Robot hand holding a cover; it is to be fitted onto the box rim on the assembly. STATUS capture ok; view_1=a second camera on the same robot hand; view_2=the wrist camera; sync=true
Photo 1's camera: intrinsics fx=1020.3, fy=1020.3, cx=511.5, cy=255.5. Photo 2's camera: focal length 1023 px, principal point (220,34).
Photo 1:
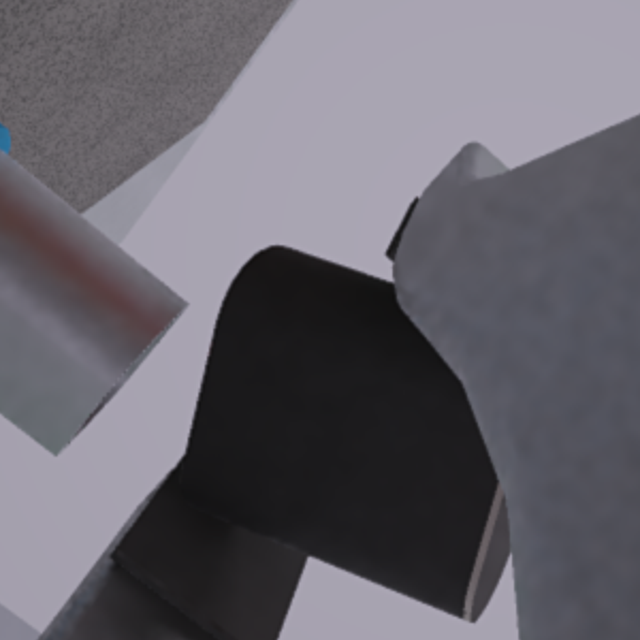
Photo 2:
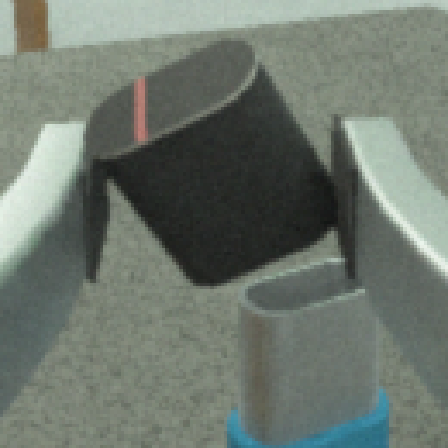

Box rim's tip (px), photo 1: (121,382)
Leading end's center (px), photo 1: (239,375)
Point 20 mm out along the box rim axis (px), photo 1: (299,523)
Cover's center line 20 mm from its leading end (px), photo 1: (445,453)
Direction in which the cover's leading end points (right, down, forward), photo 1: [-0.93, -0.30, 0.22]
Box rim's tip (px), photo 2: (310,285)
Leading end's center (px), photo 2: (262,232)
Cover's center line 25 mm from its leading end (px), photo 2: (174,105)
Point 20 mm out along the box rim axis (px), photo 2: (311,149)
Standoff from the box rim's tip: 7.2 mm
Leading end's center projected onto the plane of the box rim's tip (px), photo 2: (262,280)
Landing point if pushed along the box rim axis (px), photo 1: (174,323)
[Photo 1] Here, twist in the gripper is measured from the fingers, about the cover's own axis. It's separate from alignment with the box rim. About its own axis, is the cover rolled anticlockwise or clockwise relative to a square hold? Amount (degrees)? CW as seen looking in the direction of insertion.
Anticlockwise, 5 degrees
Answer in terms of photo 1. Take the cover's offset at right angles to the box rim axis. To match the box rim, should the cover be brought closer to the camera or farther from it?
Farther
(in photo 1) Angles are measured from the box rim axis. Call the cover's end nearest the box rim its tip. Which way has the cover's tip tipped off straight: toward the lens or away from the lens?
Away from the lens, by 29°.
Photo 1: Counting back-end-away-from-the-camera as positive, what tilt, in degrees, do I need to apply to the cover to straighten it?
29 degrees
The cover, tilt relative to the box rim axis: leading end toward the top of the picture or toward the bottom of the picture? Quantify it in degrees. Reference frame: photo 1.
Down, 16 degrees
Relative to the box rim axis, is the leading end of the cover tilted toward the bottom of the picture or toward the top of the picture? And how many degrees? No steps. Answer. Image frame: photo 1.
Down, 16 degrees
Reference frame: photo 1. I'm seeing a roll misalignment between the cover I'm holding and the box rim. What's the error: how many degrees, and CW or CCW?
28° CW
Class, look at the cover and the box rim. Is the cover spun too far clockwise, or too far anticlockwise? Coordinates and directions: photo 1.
clockwise
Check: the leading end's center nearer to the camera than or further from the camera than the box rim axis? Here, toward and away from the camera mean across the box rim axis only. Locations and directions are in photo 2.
Further
